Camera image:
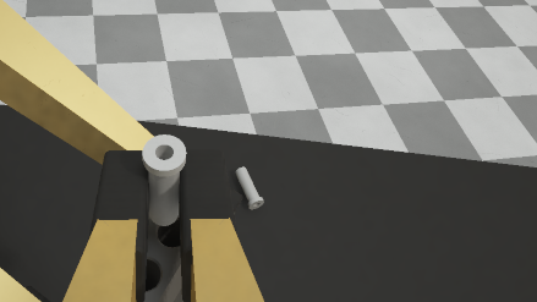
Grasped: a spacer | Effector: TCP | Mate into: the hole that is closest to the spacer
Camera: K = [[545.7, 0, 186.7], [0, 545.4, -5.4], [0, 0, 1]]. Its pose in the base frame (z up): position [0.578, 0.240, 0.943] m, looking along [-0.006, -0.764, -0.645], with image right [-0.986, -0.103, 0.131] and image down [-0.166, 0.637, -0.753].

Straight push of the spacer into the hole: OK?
No. Move the spacer 2.0 mm to the right and 1.7 mm nearer to the camera. Then guide it straight in.

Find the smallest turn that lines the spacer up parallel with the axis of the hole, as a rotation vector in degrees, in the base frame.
[0, 0, 0]

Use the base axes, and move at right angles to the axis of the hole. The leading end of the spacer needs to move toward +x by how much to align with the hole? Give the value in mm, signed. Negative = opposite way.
-2.2

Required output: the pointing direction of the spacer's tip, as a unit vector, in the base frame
[-0.11, 0.06, -0.99]

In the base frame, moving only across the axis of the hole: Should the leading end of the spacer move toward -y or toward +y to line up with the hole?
+y

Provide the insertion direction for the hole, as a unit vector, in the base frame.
[-0.11, 0.06, -0.99]

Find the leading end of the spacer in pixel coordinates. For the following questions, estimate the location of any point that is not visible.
(164, 212)

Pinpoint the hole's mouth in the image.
(172, 231)

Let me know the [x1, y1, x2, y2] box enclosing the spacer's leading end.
[149, 199, 178, 225]

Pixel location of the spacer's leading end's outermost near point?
(163, 226)

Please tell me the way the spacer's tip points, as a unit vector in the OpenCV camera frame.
[-0.03, 0.80, 0.60]

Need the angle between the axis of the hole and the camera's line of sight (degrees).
30 degrees

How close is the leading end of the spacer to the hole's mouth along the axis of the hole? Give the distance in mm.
5.3 mm

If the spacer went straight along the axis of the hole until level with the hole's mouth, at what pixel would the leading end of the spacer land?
(164, 225)

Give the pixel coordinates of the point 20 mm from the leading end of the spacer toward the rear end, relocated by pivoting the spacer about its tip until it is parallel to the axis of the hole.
(164, 158)

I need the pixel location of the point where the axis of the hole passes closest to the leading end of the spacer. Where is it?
(172, 219)
